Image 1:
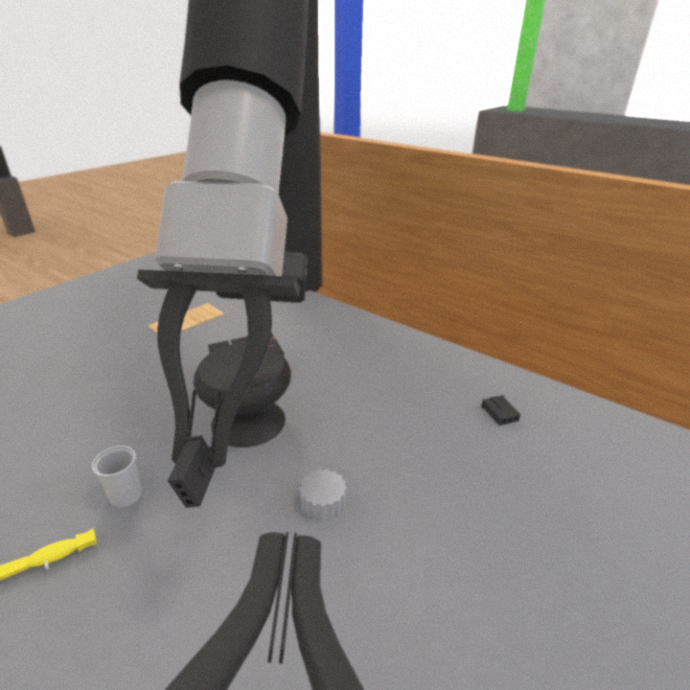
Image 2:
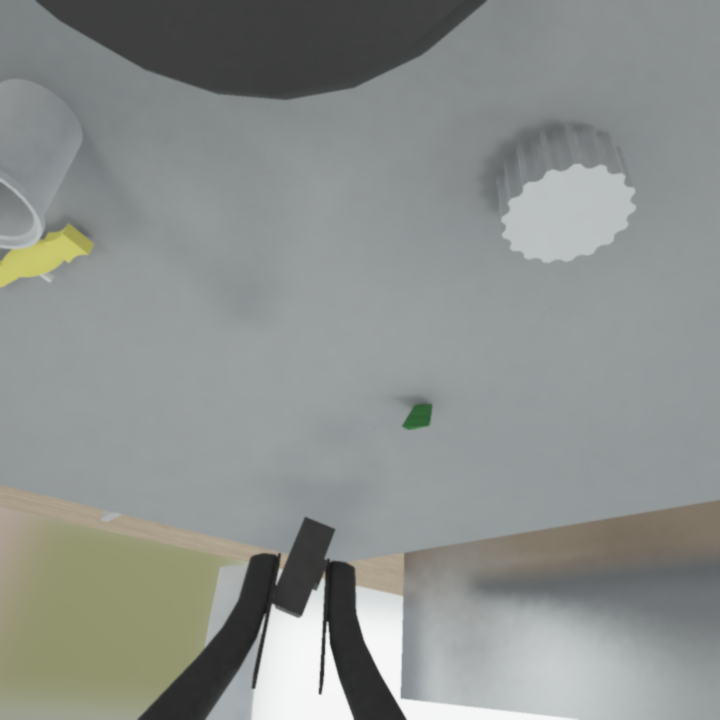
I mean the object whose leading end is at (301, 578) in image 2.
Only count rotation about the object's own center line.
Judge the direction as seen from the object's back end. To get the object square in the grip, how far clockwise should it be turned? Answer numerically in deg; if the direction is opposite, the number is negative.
-15

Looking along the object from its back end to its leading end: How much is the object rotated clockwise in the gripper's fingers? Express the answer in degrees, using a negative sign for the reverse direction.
15

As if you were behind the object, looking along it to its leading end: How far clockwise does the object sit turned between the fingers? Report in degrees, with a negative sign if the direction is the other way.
15

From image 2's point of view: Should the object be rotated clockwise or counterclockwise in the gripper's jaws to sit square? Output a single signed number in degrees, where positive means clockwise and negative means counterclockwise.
-15
